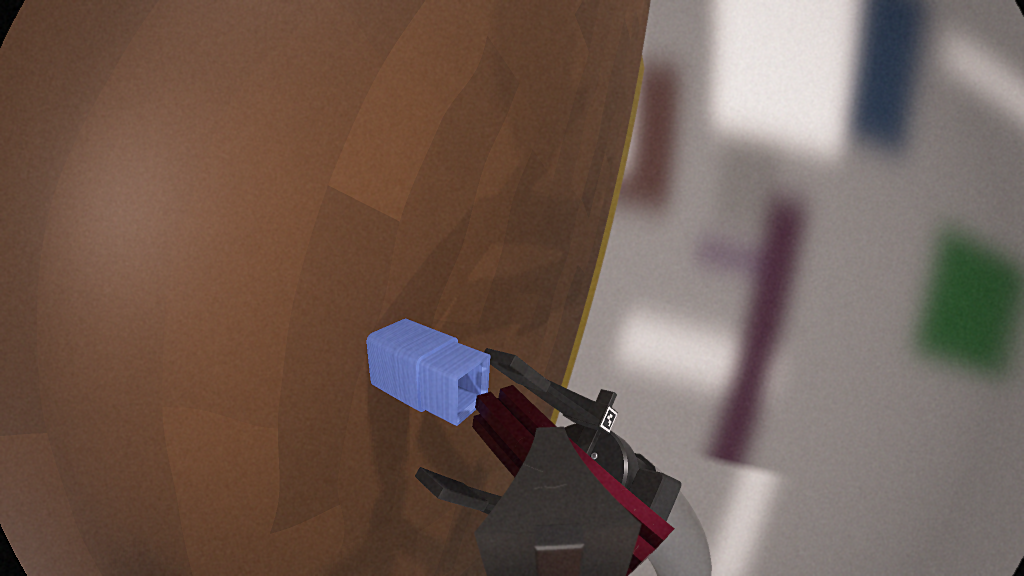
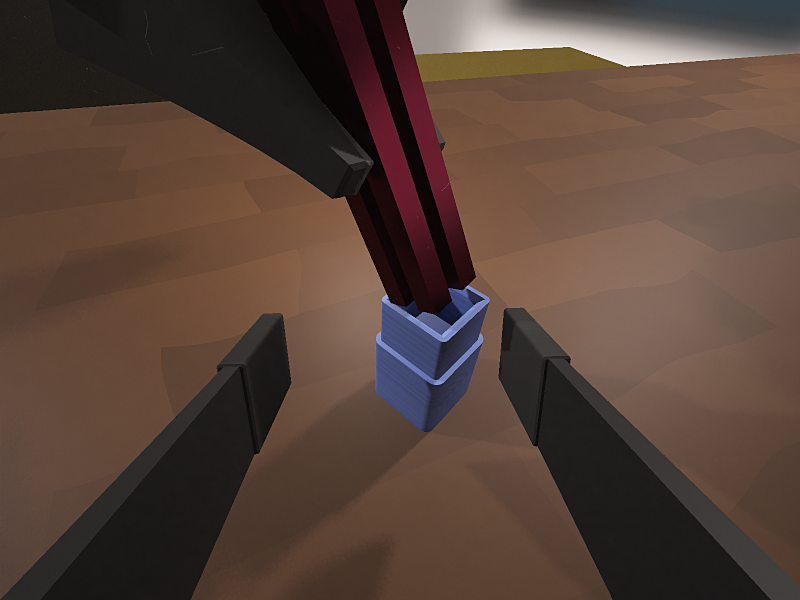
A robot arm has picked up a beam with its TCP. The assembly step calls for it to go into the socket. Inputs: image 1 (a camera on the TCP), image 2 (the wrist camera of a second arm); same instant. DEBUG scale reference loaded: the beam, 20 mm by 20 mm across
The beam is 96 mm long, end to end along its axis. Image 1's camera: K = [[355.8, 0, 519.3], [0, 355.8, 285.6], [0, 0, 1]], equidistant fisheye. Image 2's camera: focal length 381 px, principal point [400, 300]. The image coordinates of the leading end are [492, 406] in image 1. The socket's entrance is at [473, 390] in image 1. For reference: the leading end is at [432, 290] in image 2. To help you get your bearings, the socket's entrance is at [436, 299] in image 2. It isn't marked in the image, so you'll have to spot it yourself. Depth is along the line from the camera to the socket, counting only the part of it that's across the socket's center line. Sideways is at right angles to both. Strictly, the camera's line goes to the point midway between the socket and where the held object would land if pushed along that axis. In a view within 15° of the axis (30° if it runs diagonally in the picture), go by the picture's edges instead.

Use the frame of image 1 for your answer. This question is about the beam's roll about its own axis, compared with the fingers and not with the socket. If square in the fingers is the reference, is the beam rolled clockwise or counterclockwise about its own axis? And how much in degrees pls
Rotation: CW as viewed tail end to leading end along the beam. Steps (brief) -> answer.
Across its leading end, its midline runs from [474, 411] to [509, 400]
Square in the fingers, that would run from [474, 414] to [509, 398]
So it's rolled about 8° clockwise
So: clockwise, 8 deg

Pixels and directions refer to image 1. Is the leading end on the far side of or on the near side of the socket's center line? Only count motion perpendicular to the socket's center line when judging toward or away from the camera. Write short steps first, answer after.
Image 1: leading end at [492, 406], socket at [473, 390]
Image 2: leading end at [432, 290], socket at [436, 299]
Let g be the gap along the axis, d the offset away from image 1's camera, and s the offset downward in image 1
s ≈ 3.5 mm
In image 1 it looks 11.3 mm out along the axis: 0.9 g + 0.44 d - 0.01 s = 11.3
In image 2 it looks 2.6 mm out along the axis: 0.72 g - 0.66 d - 0.21 s = 2.6
Solving: g = 9.8 mm, d = 5.7 mm
So: far side

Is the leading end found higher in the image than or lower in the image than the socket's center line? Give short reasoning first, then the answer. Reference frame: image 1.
Leading end at [492, 406], socket at [473, 390]
Gap along the axis ≈ 9.8 mm
Pushed straight in, it lands at [475, 398]
Its miss has a component of 7.2 px toward the bottom of the picture
Scale that way ≈ 2.07 px/mm
Offset = 7.2 / 2.07 = 3.5 mm
So: lower

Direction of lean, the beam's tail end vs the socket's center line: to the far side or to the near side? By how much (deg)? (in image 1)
near side, 16 deg

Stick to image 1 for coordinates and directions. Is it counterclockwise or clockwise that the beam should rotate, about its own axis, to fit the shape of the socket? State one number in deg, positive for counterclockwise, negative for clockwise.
+1

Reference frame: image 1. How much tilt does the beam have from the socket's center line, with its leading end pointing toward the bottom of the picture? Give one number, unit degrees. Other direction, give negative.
-20

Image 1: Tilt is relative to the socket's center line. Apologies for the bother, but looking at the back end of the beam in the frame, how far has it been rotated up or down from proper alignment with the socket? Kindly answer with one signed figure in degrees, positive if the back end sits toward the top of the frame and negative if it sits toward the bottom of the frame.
-20°

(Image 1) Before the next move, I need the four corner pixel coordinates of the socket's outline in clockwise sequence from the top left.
[460, 381], [486, 362], [483, 397], [460, 417]

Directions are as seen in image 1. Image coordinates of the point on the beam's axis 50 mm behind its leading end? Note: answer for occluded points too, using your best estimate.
[562, 479]

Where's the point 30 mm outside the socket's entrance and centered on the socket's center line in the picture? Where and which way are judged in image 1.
[530, 413]

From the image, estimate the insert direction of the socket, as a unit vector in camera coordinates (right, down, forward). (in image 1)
[-0.88, -0.23, 0.42]

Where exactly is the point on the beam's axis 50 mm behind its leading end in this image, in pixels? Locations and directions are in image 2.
[375, 128]

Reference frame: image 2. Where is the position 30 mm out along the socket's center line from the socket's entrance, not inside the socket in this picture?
[448, 226]

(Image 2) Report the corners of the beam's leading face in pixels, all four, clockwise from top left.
[390, 303], [429, 270], [476, 277], [436, 315]

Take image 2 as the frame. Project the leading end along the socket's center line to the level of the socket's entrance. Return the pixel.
[429, 311]

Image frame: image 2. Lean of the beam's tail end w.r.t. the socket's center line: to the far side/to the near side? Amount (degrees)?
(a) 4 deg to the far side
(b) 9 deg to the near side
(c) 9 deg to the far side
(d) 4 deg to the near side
c

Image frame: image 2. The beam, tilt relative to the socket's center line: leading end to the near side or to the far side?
near side

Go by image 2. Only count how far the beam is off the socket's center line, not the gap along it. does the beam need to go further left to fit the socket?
no

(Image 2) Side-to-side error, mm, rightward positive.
-1.7 mm
